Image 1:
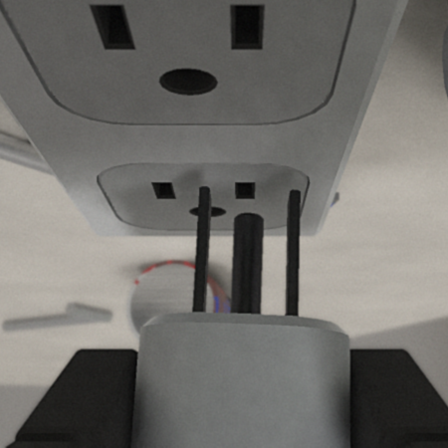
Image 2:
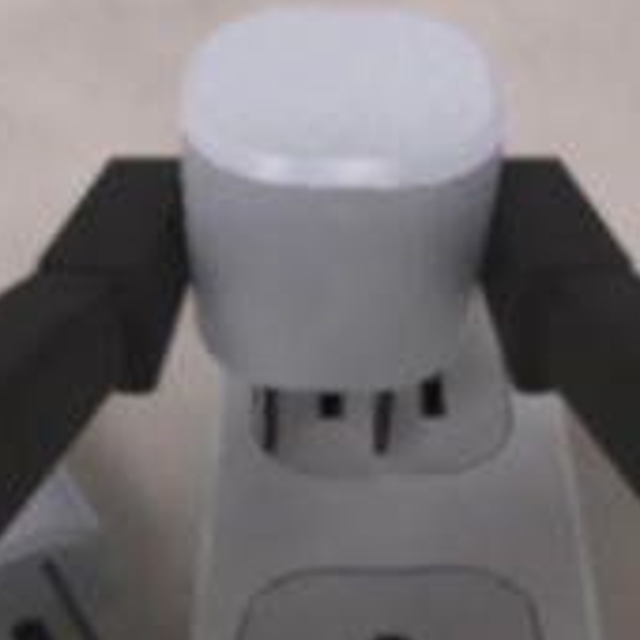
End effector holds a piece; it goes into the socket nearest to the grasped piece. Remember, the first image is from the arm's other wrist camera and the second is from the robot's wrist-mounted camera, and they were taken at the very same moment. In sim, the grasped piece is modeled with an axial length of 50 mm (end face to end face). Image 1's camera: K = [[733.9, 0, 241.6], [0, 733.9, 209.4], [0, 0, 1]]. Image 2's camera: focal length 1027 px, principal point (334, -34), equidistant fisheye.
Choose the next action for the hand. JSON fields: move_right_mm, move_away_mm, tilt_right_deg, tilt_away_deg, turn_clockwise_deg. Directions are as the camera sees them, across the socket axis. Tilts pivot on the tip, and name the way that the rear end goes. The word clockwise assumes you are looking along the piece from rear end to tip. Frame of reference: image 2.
{"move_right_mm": 6.7, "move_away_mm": 8.7, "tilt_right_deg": -2, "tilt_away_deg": 0, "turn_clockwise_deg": 0}

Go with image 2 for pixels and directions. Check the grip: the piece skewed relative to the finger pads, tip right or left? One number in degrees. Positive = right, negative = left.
-2.2

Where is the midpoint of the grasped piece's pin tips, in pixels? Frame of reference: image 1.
(249, 204)

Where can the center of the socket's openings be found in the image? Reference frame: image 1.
(206, 201)

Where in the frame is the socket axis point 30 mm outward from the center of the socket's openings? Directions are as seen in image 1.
(203, 389)

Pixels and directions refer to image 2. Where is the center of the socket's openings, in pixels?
(380, 362)

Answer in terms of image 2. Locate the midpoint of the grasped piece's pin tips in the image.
(325, 400)

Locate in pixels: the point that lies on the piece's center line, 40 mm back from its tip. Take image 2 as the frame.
(339, 157)

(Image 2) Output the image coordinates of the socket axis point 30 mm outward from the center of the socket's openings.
(388, 198)

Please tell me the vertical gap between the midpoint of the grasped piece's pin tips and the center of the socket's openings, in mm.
3.4 mm

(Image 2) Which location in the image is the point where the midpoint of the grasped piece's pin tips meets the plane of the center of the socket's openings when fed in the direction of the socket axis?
(325, 415)

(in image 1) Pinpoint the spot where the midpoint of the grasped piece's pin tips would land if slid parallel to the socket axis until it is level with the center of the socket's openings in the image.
(249, 183)

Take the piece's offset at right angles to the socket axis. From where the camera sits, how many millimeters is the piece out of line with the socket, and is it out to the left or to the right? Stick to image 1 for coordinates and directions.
6.8 mm, to the right

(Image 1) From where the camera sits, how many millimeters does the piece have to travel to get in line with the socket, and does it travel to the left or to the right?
6.8 mm, to the left
